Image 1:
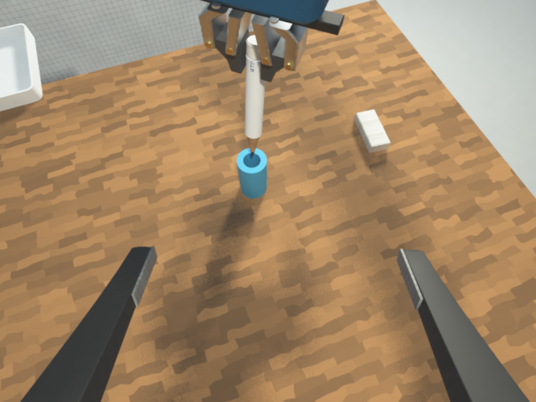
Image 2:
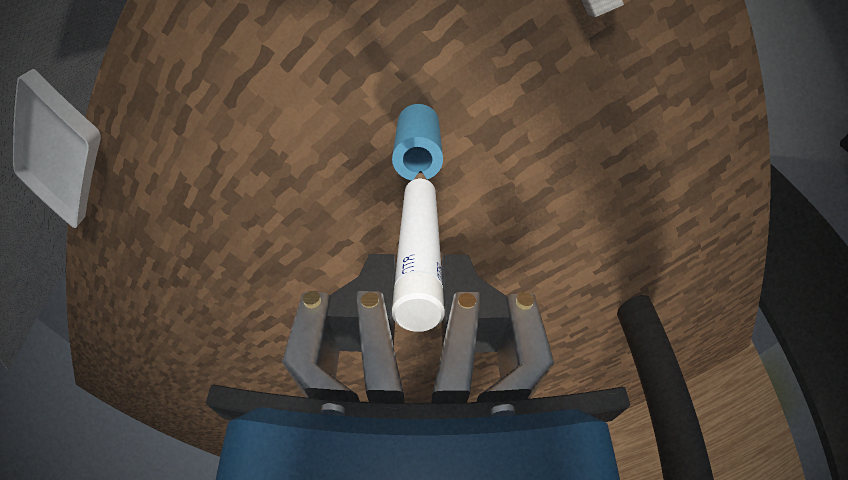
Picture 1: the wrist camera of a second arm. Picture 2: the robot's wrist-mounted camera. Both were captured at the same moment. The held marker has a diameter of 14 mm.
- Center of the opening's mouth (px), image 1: (251, 160)
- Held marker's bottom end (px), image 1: (252, 155)
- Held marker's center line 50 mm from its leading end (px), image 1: (254, 111)
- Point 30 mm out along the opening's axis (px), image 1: (250, 141)
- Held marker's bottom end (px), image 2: (420, 172)
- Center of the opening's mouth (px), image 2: (417, 159)
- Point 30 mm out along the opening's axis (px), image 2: (417, 190)
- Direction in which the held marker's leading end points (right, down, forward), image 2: [0.00, -0.53, 0.85]
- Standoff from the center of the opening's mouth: 11 mm
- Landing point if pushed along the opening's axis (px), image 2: (420, 162)
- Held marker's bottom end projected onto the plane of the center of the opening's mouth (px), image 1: (252, 162)

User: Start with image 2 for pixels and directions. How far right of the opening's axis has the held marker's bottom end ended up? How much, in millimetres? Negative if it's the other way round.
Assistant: +2

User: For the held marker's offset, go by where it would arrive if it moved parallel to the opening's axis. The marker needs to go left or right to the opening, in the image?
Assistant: Left

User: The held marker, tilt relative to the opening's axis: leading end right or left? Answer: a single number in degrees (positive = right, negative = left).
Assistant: +0.4

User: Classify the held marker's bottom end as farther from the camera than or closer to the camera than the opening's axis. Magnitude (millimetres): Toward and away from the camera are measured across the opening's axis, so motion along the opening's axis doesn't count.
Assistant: Farther, 1 mm

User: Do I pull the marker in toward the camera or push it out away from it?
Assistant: Pull it in toward the camera, 1 mm.

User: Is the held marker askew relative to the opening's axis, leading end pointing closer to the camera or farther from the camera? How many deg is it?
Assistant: Farther, 10.8 deg

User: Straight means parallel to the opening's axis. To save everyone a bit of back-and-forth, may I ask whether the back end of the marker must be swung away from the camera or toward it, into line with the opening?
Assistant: Away
